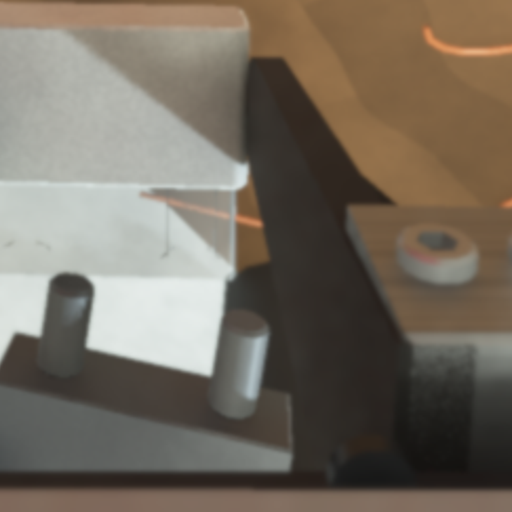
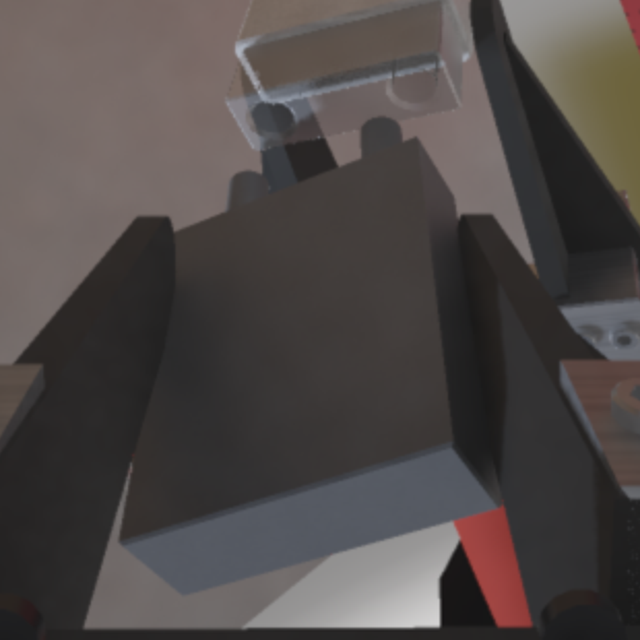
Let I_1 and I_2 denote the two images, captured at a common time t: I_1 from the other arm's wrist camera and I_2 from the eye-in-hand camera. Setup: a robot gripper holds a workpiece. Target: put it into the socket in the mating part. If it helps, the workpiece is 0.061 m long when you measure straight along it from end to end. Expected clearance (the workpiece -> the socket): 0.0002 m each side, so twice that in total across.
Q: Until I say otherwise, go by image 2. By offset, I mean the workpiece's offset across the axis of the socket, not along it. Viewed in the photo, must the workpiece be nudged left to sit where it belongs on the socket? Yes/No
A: No

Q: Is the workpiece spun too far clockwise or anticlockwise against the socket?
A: anticlockwise

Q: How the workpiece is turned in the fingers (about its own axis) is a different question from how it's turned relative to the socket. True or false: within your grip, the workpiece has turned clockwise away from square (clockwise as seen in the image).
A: False

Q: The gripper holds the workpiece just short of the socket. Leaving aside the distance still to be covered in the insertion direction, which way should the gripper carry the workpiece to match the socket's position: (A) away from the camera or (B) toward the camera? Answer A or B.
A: B

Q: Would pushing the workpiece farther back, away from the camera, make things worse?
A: Yes

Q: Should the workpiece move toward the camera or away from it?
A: toward

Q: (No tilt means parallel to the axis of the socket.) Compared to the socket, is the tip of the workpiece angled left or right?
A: Left.

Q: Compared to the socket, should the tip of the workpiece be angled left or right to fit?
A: Right.

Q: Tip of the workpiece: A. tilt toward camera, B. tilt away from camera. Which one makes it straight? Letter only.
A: A
